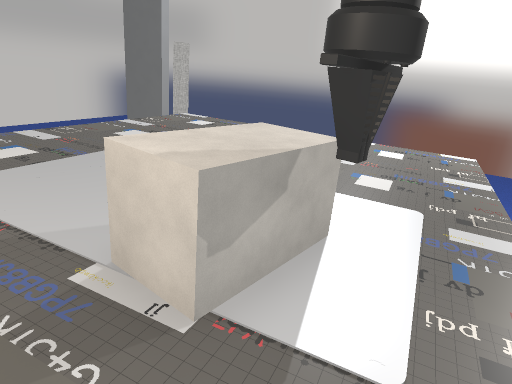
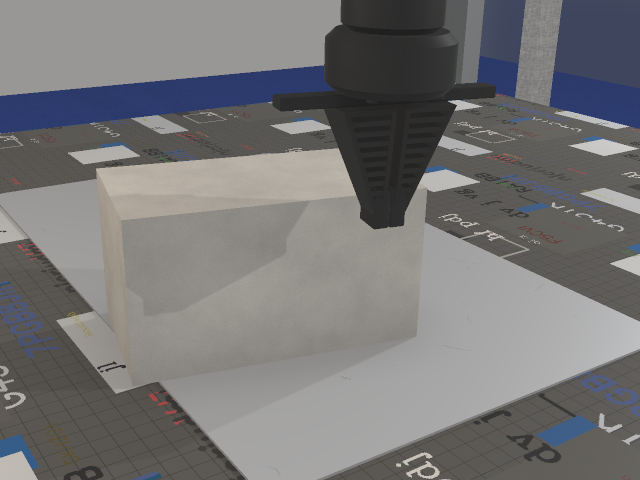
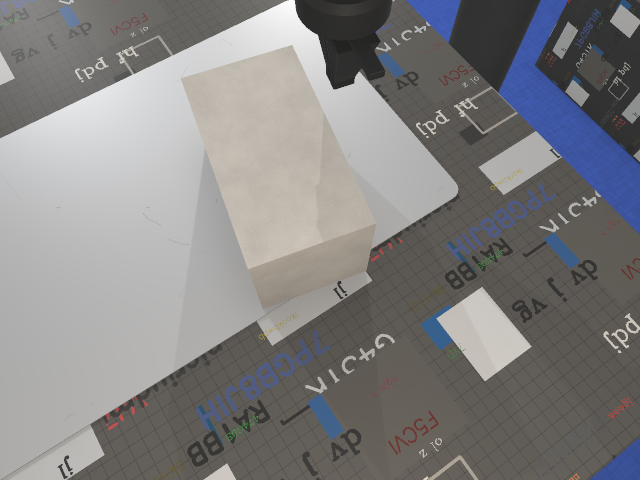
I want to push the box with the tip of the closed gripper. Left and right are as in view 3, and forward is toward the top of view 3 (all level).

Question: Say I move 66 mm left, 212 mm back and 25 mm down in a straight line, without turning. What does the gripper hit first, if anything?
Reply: The box
